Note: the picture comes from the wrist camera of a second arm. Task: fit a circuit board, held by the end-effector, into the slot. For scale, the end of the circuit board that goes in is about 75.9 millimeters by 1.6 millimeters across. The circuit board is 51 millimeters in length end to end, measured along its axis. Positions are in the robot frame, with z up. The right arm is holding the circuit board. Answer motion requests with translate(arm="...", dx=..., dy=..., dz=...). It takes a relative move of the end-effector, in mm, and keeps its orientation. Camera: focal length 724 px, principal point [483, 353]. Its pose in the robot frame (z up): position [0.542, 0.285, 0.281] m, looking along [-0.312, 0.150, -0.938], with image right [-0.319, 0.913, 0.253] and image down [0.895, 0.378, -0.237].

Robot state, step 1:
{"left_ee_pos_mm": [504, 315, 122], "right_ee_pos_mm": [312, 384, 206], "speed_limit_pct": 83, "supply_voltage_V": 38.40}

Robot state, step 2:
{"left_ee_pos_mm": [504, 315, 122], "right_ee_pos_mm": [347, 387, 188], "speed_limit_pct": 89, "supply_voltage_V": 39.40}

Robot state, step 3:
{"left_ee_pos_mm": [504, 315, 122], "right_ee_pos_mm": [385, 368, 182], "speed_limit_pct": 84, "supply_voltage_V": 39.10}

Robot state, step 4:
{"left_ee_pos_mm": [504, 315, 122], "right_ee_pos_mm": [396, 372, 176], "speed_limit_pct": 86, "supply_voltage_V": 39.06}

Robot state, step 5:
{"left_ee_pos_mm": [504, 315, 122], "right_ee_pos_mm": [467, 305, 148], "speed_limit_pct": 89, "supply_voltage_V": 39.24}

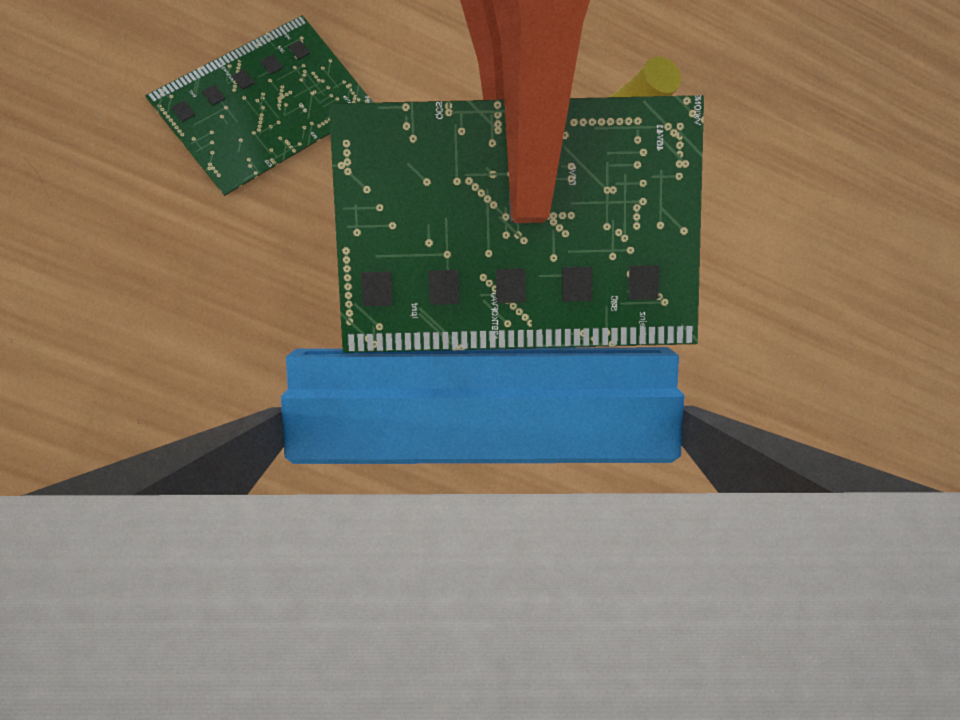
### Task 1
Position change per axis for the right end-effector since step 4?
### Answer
[71, -67, -28]
